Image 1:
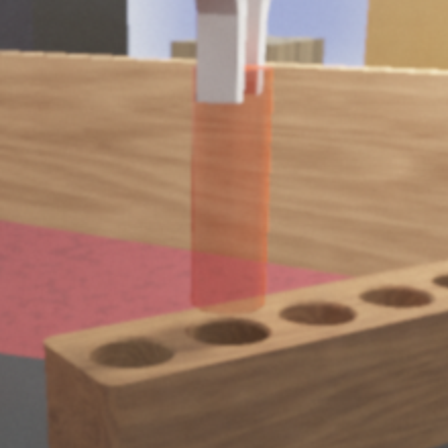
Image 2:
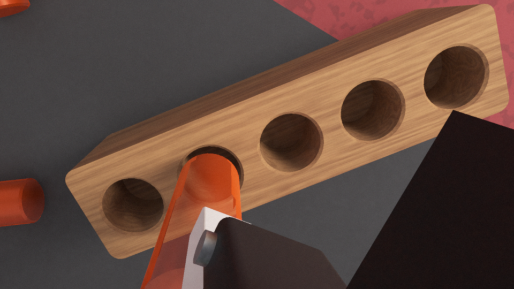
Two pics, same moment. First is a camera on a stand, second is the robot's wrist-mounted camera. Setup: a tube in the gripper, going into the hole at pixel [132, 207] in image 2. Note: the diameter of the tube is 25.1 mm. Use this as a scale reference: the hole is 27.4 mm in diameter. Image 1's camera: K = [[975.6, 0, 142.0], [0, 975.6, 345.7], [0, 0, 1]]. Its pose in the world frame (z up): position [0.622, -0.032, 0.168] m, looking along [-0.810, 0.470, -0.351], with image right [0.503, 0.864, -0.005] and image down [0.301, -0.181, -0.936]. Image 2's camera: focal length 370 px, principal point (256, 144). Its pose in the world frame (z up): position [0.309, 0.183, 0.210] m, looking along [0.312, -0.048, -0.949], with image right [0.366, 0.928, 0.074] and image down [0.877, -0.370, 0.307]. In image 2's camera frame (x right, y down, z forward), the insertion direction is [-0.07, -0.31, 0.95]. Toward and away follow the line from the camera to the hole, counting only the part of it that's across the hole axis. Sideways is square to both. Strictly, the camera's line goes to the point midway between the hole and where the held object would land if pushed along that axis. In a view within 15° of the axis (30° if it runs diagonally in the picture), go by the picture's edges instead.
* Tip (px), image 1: (227, 304)
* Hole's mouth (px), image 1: (130, 351)
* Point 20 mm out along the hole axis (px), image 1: (130, 292)
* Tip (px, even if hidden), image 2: (209, 180)
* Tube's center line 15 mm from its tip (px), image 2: (207, 195)
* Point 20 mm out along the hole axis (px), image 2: (120, 230)
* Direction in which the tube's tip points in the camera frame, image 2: [-0.07, -0.29, 0.95]
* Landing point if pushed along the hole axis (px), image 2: (210, 172)
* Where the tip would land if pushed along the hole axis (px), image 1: (227, 329)

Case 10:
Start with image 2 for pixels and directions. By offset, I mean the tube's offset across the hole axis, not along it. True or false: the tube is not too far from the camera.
True

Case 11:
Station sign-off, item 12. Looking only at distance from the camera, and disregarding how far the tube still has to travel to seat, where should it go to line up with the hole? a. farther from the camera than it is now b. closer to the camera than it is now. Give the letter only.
a

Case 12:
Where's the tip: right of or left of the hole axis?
Right

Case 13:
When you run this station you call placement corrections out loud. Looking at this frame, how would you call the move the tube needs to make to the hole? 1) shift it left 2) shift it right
1

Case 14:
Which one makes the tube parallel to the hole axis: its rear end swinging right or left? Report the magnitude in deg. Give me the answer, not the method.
0°
